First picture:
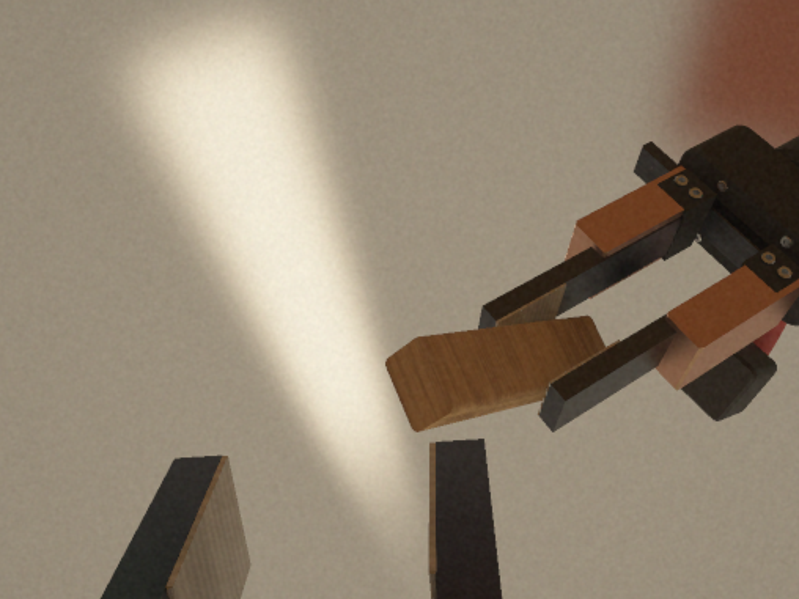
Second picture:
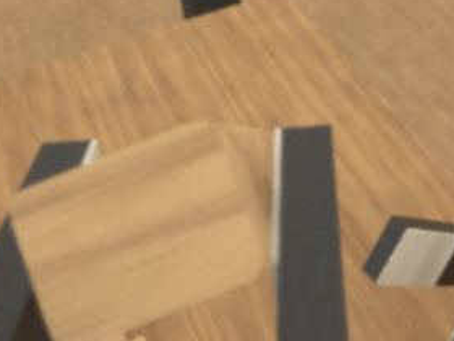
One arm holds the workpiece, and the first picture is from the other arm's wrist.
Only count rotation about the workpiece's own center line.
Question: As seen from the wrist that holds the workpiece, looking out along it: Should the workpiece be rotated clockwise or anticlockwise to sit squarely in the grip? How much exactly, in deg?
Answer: 18 deg clockwise
